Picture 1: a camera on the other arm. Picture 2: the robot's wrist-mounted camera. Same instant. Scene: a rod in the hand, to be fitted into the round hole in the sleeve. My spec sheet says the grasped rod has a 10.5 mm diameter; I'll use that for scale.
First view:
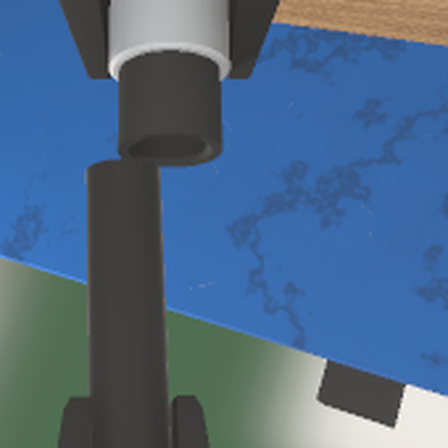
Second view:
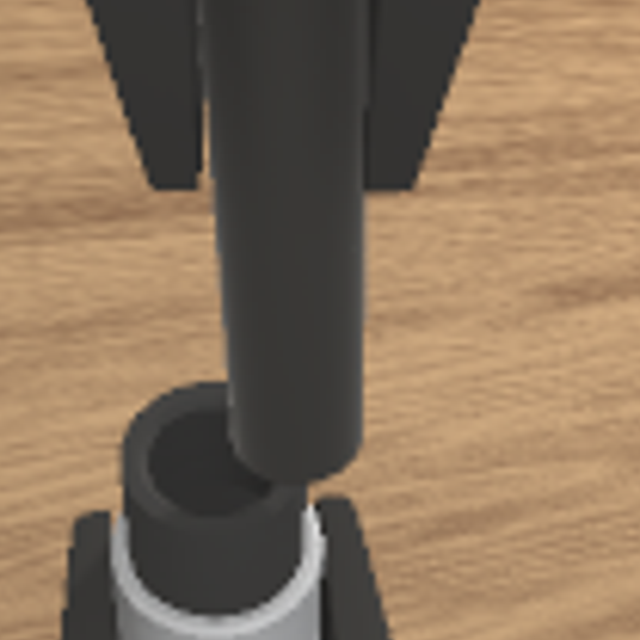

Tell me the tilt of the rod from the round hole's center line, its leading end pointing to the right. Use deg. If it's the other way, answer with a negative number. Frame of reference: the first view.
-2
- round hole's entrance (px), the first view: [170, 151]
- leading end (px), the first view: [123, 170]
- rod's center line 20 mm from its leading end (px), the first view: [126, 312]
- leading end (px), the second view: [297, 431]
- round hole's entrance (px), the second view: [213, 455]
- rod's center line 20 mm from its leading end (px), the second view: [291, 264]
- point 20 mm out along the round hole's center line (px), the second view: [208, 292]
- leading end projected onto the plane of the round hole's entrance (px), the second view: [297, 453]
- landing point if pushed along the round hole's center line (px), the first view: [123, 150]
